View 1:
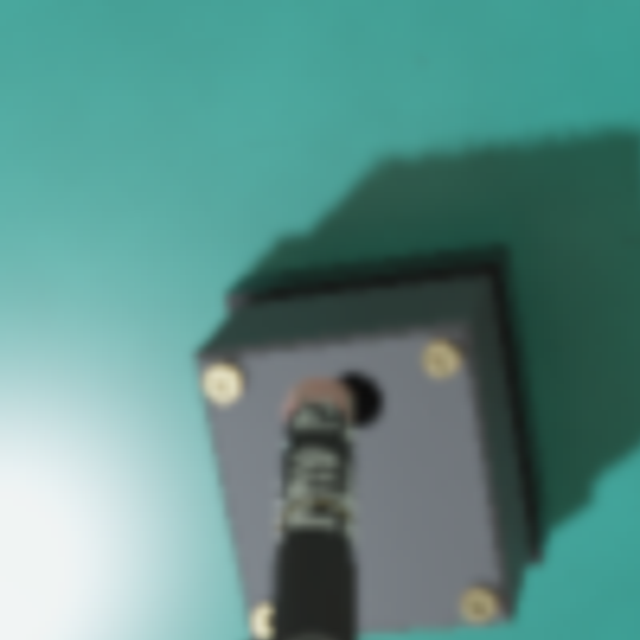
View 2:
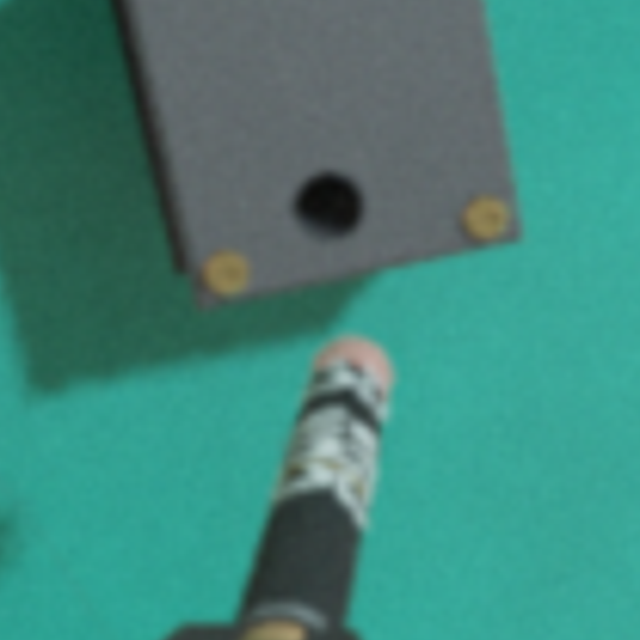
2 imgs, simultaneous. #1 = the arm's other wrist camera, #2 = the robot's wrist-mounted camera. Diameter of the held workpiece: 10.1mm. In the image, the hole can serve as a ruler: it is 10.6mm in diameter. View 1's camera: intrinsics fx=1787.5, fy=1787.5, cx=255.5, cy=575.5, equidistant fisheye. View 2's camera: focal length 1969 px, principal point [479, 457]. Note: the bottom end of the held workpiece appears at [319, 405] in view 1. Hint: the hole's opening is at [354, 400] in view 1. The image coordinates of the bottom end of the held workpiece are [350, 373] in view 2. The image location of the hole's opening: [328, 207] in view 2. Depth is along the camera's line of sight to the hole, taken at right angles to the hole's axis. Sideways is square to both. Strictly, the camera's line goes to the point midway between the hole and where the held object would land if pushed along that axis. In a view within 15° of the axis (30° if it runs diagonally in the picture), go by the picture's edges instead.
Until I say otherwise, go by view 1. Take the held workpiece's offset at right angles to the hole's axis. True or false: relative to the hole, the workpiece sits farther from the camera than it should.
False
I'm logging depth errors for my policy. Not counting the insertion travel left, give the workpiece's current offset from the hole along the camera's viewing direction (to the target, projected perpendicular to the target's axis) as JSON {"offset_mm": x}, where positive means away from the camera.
{"offset_mm": -12.2}
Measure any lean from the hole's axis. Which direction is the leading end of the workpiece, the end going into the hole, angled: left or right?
left
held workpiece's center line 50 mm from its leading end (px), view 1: [315, 537]
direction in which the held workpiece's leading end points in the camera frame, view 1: [0.04, -0.42, 0.91]
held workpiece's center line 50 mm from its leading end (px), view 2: [318, 508]
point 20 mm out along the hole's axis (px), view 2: [345, 237]
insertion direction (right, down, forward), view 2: [-0.18, -0.33, 0.93]
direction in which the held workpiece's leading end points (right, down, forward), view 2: [0.01, -0.32, 0.95]
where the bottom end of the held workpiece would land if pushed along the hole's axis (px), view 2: [315, 292]
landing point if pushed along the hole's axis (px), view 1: [367, 330]
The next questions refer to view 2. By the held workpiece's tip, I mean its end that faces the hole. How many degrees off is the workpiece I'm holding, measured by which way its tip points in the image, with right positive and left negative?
11°
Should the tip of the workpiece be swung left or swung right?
It should be swung left.
